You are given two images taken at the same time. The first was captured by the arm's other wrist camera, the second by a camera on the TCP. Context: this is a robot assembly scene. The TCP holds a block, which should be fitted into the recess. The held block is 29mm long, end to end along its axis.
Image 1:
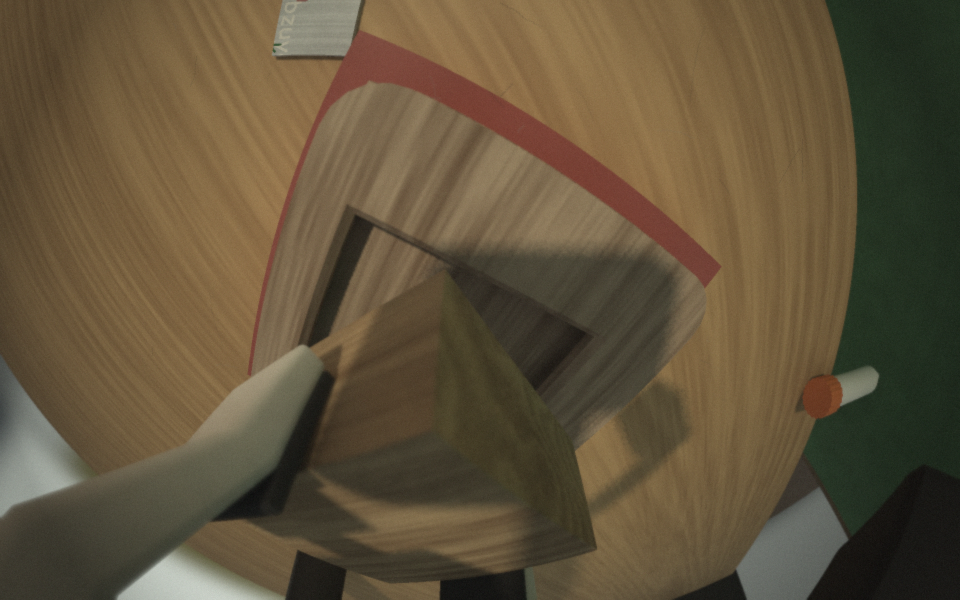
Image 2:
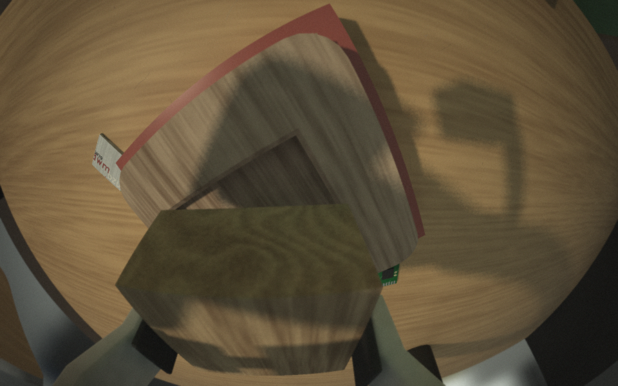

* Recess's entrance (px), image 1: (423, 379)
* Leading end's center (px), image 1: (411, 421)
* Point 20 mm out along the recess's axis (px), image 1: (414, 443)
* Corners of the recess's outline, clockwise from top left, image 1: (351, 216), (596, 341), (471, 470), (289, 401)
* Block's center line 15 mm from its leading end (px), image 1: (405, 481)
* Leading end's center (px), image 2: (260, 273)
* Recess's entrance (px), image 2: (267, 244)
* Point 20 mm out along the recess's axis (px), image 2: (261, 284)
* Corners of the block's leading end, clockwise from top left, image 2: (161, 209), (347, 203), (332, 308), (208, 310)
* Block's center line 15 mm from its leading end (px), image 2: (257, 310)
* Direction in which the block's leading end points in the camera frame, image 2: [-0.10, -0.50, 0.86]
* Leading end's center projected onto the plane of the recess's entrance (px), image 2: (264, 245)
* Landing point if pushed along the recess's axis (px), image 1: (418, 378)
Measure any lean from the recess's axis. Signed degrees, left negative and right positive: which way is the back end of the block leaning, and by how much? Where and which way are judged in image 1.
+2°
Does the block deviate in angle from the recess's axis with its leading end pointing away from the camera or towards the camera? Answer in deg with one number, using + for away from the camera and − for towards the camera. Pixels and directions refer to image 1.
-3
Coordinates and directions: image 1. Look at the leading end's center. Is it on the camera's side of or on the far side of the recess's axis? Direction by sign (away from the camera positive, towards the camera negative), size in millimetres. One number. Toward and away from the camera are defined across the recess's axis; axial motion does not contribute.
0
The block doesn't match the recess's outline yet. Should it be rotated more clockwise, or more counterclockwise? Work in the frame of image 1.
It should be rotated more counterclockwise.
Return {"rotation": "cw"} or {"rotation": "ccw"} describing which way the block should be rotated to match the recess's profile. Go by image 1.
{"rotation": "ccw"}
